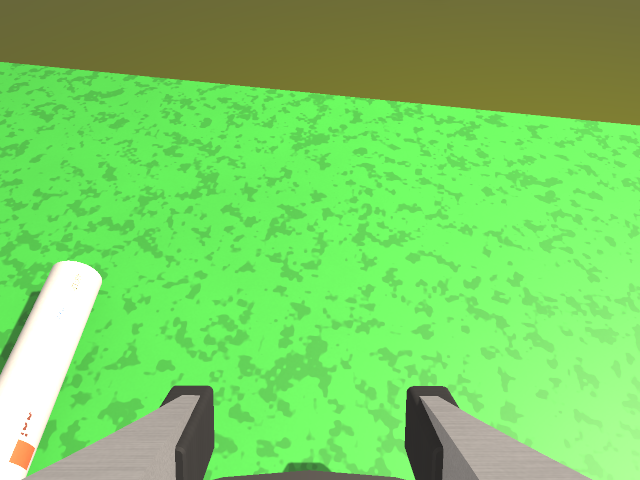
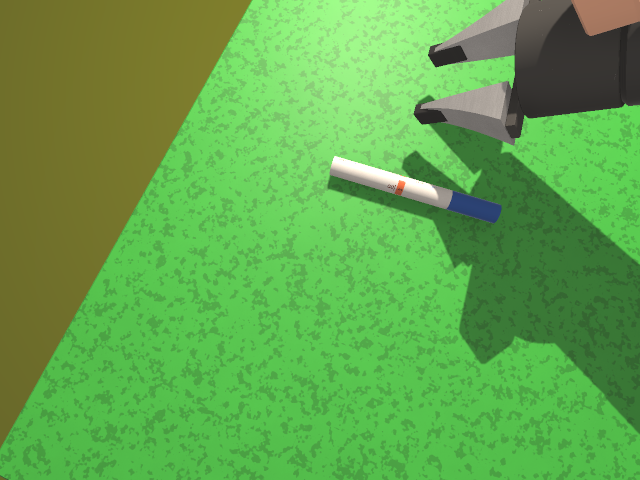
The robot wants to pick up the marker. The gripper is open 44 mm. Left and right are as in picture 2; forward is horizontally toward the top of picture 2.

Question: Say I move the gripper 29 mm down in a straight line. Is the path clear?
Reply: No.
